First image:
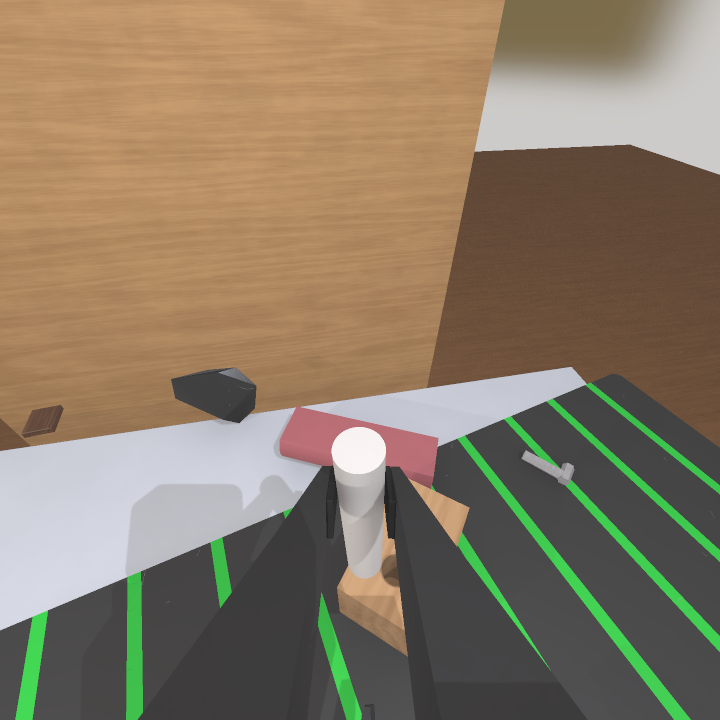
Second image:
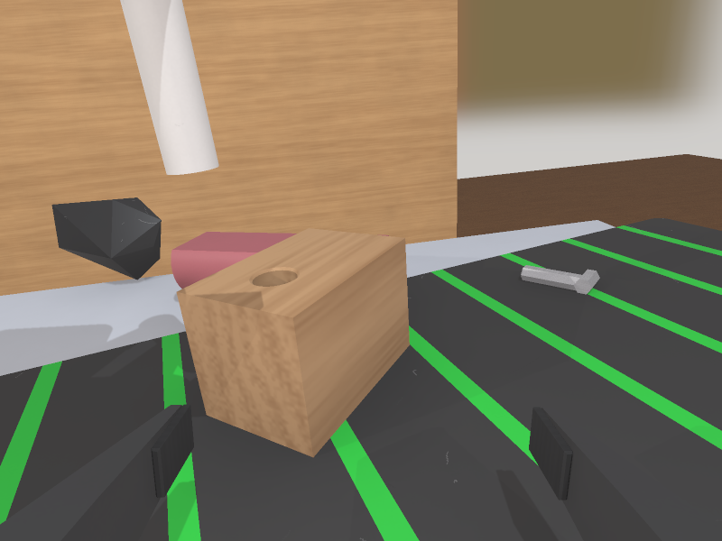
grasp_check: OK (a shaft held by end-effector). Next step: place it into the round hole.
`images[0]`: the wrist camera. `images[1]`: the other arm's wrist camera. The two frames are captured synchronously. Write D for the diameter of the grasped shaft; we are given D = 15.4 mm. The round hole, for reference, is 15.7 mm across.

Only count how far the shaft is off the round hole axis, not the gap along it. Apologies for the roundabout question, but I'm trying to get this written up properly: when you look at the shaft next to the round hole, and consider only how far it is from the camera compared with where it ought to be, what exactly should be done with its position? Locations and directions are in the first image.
Move it farther from the camera
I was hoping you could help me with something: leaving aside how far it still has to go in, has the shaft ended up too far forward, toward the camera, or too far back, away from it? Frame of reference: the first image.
forward
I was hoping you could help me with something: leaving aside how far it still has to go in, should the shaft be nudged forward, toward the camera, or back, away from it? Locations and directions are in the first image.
back
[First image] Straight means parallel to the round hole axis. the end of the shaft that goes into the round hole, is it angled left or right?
right
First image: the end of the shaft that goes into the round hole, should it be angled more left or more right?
left
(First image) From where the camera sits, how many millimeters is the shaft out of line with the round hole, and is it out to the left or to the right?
16 mm, to the left
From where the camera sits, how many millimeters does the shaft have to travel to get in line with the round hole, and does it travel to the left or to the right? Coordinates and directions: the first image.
16 mm, to the right
